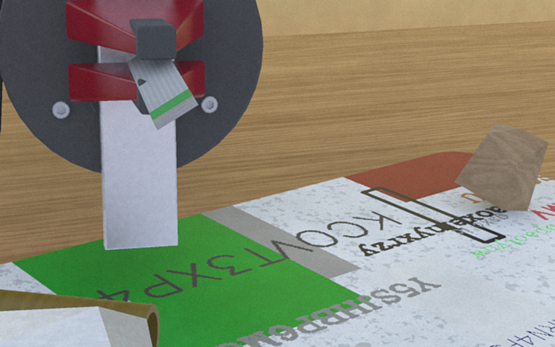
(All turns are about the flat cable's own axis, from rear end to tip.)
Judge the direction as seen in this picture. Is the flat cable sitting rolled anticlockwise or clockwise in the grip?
Anticlockwise
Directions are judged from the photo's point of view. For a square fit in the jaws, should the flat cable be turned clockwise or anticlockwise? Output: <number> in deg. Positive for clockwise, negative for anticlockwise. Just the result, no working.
31
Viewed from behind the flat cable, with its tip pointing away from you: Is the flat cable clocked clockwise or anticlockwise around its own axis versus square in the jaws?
Clockwise
